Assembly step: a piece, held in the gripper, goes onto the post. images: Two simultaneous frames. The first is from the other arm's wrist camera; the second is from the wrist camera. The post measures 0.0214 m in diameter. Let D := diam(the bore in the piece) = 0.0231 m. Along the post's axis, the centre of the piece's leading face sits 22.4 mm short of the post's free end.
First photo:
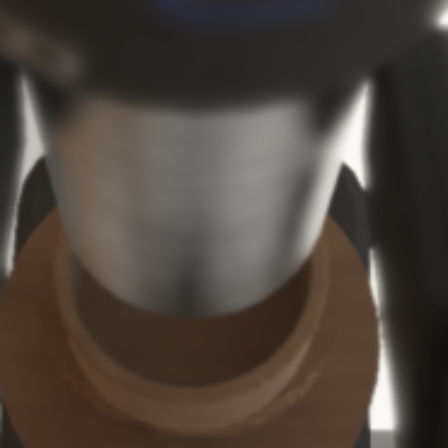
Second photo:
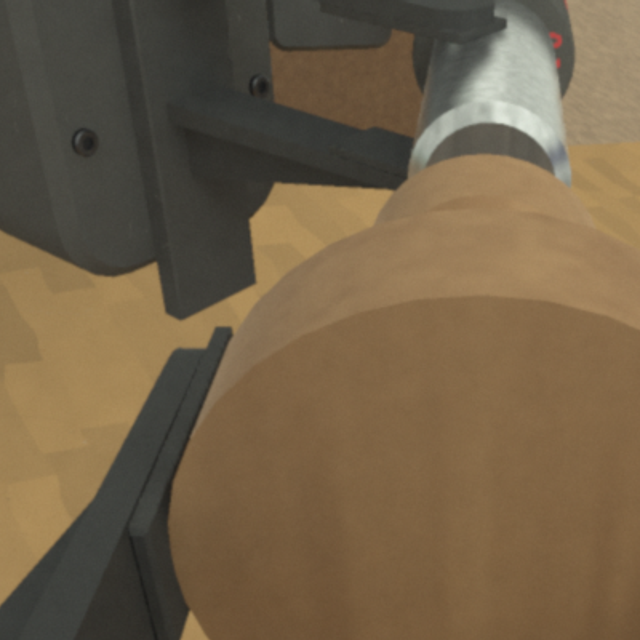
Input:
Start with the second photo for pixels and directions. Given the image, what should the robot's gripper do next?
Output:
It's lined up and straight, so push it straight on.
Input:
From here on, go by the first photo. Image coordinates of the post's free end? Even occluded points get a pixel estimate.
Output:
(192, 193)
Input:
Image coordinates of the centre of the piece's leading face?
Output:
(190, 265)
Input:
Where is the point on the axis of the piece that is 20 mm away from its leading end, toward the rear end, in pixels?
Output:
(189, 310)
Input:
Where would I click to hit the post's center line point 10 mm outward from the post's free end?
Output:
(191, 226)
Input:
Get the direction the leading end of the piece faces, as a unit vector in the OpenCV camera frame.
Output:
[0.02, -0.31, -0.95]
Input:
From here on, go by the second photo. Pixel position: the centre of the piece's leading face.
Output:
(484, 267)
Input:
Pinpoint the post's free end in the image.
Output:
(489, 188)
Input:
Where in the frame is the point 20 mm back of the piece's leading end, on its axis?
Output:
(482, 362)
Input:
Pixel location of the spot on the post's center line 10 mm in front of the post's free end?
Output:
(488, 220)
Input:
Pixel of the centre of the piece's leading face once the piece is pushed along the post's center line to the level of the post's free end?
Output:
(486, 188)
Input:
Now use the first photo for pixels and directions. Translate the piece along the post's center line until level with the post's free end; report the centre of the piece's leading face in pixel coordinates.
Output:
(192, 196)
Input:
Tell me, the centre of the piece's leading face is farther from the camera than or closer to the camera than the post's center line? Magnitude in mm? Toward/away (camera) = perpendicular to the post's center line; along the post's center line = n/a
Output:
0.3 mm closer
